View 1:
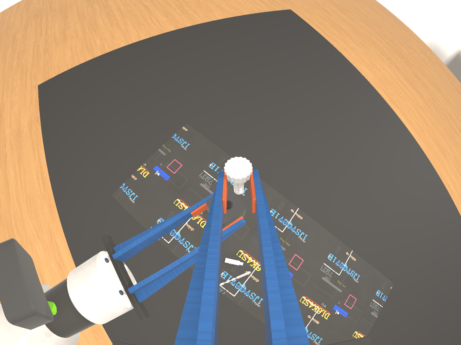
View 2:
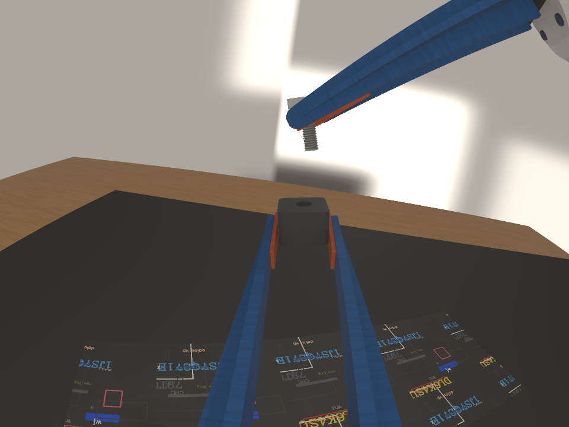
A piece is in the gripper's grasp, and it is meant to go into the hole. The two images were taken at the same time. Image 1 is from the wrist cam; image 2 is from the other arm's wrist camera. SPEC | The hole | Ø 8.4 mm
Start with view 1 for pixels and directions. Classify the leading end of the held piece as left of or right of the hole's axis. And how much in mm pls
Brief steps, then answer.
Tip at (238, 190), hole at (227, 204)
Gap along the axis ≈ 28.3 mm
Pushed straight in, it lands at (237, 205)
Its miss has a component of 9.5 px right
Scale that way ≈ 1.15 px/mm
Offset = 9.5 / 1.15 = 8.3 mm
Answer: Right, 8.3 mm
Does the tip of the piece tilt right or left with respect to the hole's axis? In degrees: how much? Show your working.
Tip at (238, 190)
20 mm back along its center line: (238, 175)
If it were straight, that would be at (240, 177)
The difference has a component of 2.1 px left
At about 1.44 px/mm, that's 2.1 / 1.44 = 1.5 mm
Its rear end leans asin(1.5 / 20) = 4° that way, so its tip points right
Answer: Right, 4°
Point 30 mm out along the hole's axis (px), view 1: (228, 188)
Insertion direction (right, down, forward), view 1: [-0.03, 0.52, 0.85]
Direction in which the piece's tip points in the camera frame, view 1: [0.04, 0.59, 0.81]
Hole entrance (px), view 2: (303, 203)
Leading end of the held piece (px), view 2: (311, 149)
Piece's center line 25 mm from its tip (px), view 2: (305, 104)
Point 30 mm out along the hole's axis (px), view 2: (302, 148)
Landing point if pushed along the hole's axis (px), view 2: (312, 199)
